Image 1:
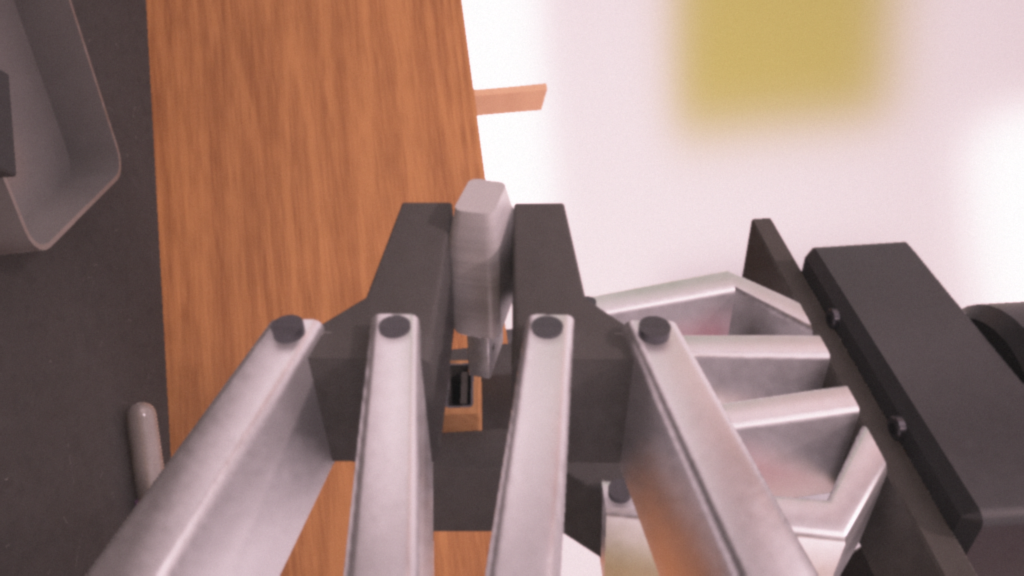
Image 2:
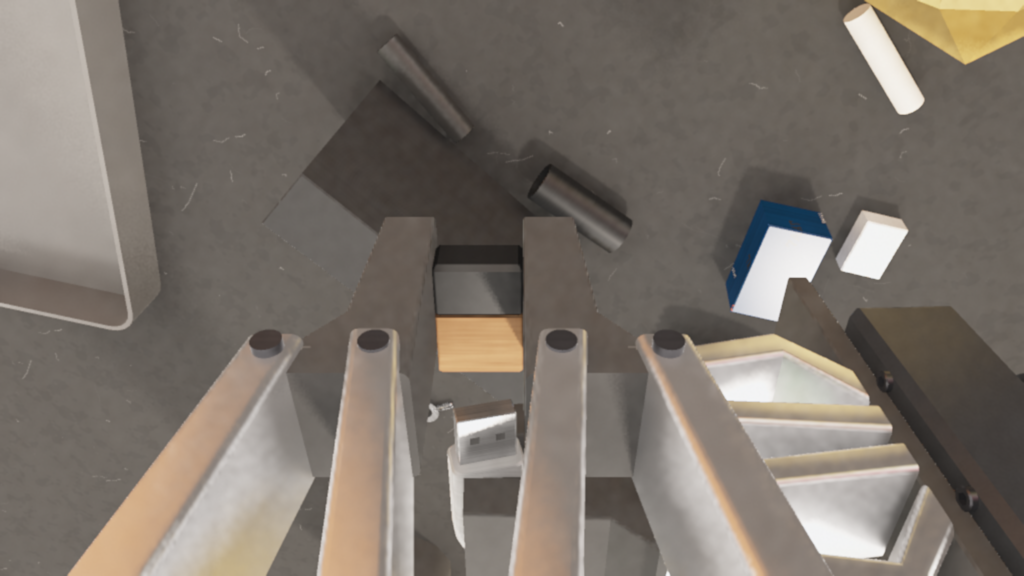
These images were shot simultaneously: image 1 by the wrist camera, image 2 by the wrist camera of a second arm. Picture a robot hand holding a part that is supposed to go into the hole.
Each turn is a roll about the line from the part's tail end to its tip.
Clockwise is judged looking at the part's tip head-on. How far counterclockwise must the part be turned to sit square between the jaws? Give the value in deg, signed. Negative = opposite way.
-12
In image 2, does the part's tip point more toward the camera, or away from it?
toward
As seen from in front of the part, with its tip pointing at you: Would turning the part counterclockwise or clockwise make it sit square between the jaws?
clockwise
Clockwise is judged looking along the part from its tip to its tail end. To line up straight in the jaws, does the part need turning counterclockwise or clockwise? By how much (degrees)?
12° clockwise
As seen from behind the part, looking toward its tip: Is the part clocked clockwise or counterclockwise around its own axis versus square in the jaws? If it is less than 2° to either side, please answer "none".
clockwise
